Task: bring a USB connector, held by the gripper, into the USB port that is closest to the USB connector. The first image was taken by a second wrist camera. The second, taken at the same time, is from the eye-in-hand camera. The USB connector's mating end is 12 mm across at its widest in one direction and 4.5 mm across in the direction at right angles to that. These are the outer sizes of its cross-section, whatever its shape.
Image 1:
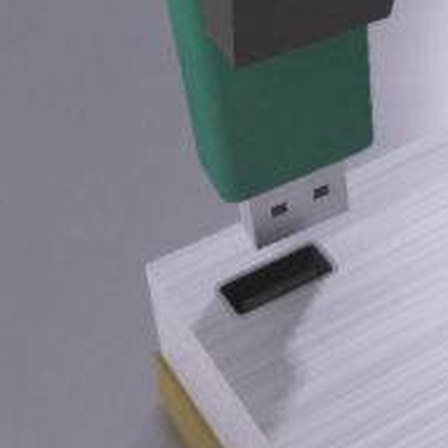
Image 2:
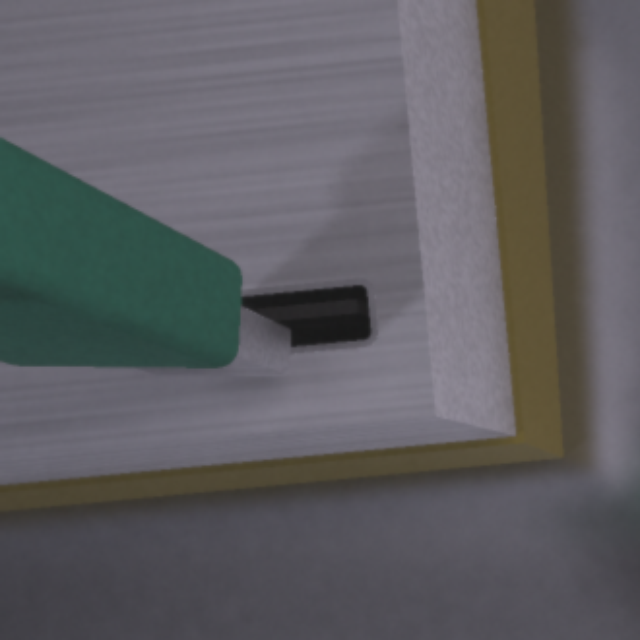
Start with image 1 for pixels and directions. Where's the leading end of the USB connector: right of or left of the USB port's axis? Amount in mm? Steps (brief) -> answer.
Tip at (295, 218), USB port at (276, 278)
Gap along the axis ≈ 4.2 mm
Pushed straight in, it lands at (297, 242)
Its miss has a component of 23.8 px right
Scale that way ≈ 8.5 px/mm
Offset = 23.8 / 8.5 = 2.8 mm
Answer: 2.8 mm right

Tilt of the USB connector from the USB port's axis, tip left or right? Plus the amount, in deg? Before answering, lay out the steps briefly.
Tip at (295, 218)
20 mm back along its center line: (280, 101)
If it were straight, that would be at (286, 89)
The difference has a component of 6.5 px left
At about 9.34 px/mm, that's 6.5 / 9.34 = 0.7 mm
Its tail end leans asin(0.7 / 20) = 2° that way, so its tip points right
Answer: 2° right

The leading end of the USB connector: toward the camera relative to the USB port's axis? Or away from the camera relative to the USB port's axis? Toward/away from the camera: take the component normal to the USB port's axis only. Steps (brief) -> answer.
Image 1: tip at (295, 218), USB port at (276, 278)
Image 2: tip at (224, 352), USB port at (303, 318)
Let g be the gap along the axis, d the offset away from image 1's camera, and s the offset to the right in image 1
s ≈ 2.8 mm
In image 1 it looks 6.8 mm out along the axis: 0.66 g + 0.75 d - 0.01 s = 6.8
In image 2 it looks 5.3 mm across the axis (down is positive): 1.0 d - 0.05 s = 5.3
Solving: g = 4.2 mm, d = 5.4 mm
Answer: Away

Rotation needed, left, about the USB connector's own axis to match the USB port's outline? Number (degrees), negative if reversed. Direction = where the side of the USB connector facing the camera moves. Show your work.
Across its tip, its midline runs from (249, 238) to (341, 198)
Matched to the USB port, that would run from (251, 241) to (338, 195)
So it's rolled about 5° left
Answer: -5

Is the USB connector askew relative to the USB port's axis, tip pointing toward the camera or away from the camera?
Away

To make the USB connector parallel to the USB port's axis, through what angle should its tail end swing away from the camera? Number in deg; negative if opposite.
5

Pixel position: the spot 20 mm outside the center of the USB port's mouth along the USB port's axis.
(265, 154)

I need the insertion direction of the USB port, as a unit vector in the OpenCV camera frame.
[0.00, 0.76, 0.65]

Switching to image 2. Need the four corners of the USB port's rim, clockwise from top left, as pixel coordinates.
(235, 297), (367, 284), (372, 339), (240, 352)

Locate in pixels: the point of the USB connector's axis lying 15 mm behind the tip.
(98, 302)

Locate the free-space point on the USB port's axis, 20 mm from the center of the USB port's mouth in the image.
(134, 261)

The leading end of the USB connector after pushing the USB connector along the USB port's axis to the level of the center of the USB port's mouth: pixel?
(256, 360)
